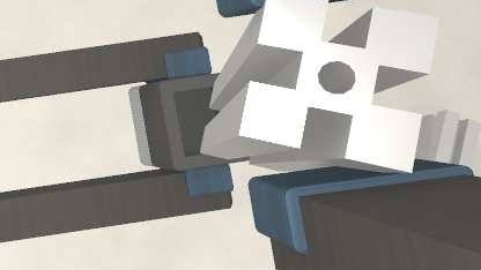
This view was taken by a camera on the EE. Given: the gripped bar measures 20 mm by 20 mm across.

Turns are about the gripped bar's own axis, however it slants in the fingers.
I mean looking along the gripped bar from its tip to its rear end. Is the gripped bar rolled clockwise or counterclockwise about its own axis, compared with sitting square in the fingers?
Counterclockwise
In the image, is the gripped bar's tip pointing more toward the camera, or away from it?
Away
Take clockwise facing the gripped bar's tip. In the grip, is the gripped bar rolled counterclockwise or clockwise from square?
Counterclockwise
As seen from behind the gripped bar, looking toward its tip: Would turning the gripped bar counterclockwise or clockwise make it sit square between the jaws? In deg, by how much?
20° counterclockwise
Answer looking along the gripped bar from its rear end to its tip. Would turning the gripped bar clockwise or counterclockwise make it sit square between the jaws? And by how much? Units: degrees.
20° counterclockwise
